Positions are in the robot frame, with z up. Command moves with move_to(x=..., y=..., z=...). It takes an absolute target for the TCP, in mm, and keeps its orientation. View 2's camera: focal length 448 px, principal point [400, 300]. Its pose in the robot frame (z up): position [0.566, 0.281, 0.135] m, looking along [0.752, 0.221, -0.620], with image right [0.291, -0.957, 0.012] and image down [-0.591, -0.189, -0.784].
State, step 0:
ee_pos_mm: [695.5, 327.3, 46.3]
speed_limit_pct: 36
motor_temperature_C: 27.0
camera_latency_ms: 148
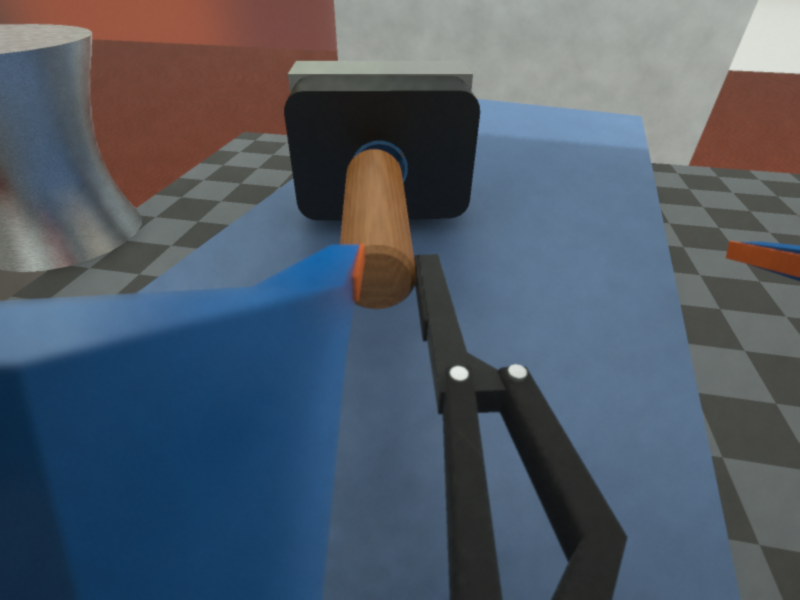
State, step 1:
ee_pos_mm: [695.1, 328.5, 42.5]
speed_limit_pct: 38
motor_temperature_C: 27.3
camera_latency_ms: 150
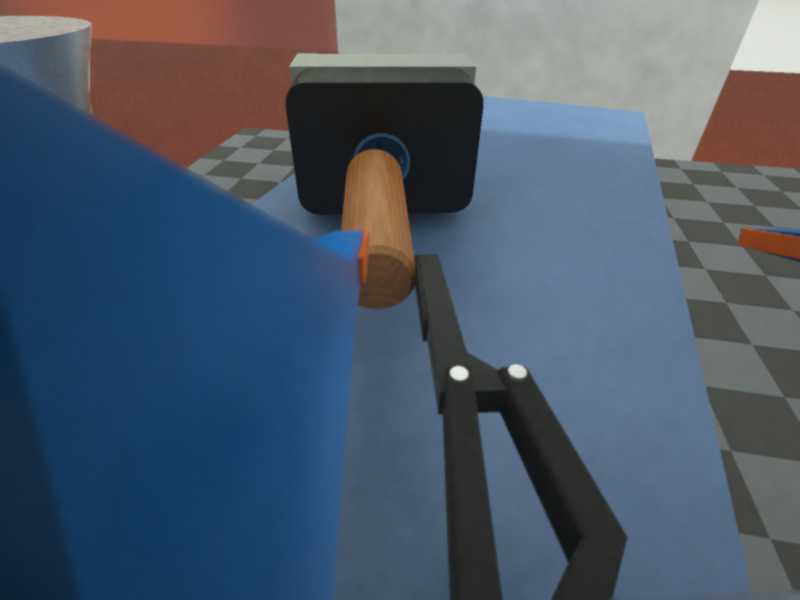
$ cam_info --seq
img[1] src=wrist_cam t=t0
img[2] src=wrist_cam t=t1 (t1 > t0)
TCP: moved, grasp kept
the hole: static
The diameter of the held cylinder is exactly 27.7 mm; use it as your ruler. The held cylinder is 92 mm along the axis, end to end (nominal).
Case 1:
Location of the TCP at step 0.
[695.5, 327.3, 46.3]
